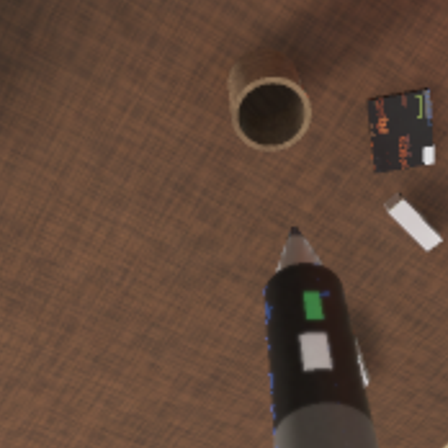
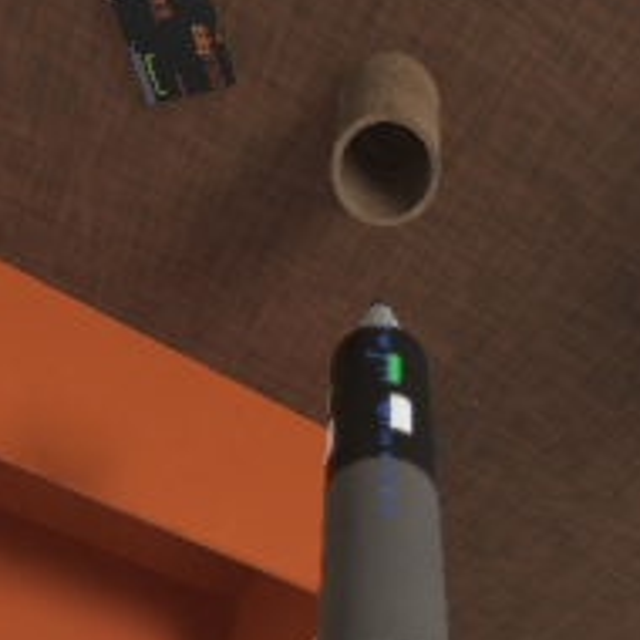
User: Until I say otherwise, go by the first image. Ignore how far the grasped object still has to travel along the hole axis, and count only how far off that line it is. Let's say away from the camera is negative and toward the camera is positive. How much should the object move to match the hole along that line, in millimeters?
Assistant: +6 mm
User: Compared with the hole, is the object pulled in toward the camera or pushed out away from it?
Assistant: Pushed out
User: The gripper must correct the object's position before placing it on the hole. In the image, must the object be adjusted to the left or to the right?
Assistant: To the right
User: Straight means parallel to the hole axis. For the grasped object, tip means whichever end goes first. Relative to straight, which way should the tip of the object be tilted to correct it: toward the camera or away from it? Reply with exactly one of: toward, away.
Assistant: away
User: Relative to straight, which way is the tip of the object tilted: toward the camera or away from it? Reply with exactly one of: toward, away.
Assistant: toward
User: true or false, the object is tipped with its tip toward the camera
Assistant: true
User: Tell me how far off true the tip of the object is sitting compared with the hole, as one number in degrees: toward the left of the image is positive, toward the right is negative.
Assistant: -3°
